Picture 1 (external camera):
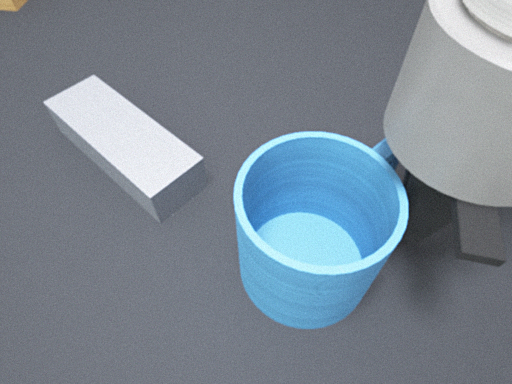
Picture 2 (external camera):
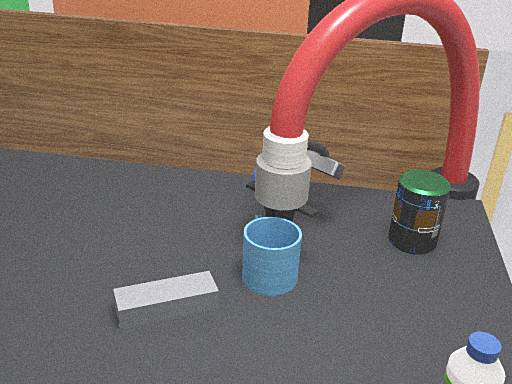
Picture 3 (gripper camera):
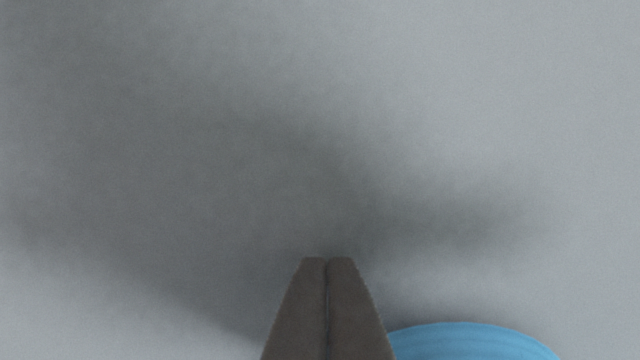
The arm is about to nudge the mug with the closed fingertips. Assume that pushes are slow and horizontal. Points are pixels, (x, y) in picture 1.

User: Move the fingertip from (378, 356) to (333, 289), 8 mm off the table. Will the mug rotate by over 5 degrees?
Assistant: No.
